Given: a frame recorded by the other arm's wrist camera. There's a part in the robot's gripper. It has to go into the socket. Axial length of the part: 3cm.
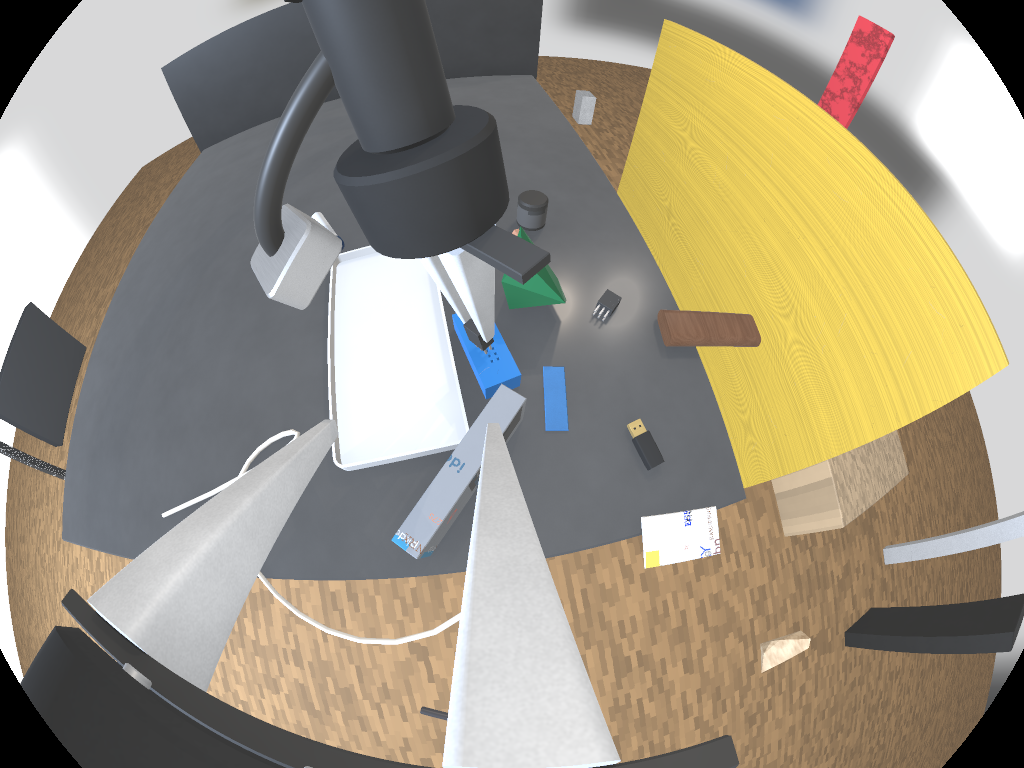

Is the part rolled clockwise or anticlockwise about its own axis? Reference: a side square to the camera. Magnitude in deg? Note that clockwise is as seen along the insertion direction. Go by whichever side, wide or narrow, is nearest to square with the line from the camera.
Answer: anticlockwise, 27°

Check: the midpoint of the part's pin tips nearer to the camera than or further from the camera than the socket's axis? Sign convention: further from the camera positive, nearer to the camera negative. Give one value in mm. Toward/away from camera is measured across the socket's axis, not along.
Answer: 5.7

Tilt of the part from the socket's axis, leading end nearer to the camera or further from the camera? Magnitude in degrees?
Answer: nearer, 3°

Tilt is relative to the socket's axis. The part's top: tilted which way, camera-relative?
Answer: Away from the camera.

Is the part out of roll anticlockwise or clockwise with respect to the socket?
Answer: anticlockwise

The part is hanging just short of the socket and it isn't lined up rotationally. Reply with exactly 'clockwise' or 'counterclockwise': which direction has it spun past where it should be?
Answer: counterclockwise
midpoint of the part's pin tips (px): (484, 347)
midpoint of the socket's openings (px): (492, 354)
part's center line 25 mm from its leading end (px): (477, 329)
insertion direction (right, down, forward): [-0.04, 0.41, 0.91]
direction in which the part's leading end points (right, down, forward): [0.13, 0.45, 0.88]
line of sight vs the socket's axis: 29°
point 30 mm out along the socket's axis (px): (492, 333)
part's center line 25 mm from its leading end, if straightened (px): (483, 330)
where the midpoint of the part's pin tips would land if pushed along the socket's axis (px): (484, 348)
